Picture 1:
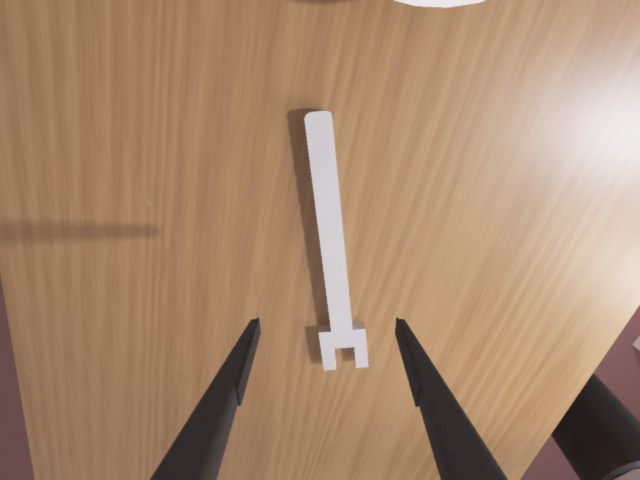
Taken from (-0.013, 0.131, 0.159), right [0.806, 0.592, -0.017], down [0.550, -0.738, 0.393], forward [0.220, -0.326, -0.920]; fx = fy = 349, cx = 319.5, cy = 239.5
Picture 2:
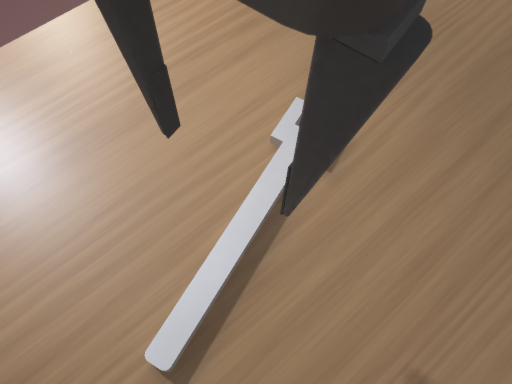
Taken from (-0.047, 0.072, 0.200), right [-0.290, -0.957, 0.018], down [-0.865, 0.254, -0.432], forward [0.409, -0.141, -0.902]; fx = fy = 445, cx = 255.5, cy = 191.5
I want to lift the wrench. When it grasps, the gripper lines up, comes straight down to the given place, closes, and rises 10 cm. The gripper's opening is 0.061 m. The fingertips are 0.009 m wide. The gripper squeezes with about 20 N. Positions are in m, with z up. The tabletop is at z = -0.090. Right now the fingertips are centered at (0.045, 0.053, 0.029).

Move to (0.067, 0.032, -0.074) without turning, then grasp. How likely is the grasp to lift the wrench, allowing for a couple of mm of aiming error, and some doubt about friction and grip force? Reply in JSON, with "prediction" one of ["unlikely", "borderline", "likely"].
{"prediction": "unlikely"}
